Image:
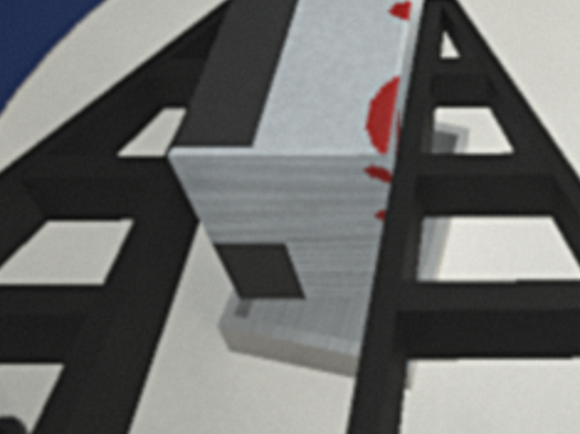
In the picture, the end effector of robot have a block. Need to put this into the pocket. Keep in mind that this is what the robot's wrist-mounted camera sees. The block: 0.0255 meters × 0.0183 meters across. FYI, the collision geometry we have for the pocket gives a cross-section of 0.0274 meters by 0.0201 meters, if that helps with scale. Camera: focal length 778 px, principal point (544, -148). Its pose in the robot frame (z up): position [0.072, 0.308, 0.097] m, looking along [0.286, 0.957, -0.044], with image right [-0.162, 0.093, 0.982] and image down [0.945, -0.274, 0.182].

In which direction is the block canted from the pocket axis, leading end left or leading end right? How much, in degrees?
4° right
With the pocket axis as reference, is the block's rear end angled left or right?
Left
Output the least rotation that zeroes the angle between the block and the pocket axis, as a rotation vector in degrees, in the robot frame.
[-2, 5, 3]
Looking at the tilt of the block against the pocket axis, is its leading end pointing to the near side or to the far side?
Near side
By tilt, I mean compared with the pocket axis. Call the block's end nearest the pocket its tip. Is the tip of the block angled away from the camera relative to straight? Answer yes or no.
no
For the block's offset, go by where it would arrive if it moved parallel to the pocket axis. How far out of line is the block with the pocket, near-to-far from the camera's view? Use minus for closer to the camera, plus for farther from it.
-1.1 mm
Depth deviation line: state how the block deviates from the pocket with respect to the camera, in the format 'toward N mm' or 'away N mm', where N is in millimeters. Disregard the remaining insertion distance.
toward 1.1 mm
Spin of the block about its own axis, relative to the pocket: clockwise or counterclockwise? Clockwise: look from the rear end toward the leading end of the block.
Counterclockwise
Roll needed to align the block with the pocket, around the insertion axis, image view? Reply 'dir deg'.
cw 9
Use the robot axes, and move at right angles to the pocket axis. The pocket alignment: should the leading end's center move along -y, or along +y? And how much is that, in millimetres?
1.1 mm +y
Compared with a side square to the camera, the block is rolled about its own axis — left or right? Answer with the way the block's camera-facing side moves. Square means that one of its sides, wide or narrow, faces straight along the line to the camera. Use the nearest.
Left
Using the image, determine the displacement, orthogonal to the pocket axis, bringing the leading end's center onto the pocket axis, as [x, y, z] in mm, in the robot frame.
[-0.5, 1.1, -0.1]
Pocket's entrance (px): (357, 216)
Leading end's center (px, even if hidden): (350, 186)
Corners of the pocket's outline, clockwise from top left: (320, 106), (459, 134), (403, 352), (233, 315)
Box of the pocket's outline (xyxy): [233, 106, 459, 352]
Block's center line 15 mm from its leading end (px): (331, 110)
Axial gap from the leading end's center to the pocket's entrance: 10.6 mm
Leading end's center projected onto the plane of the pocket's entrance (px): (354, 225)
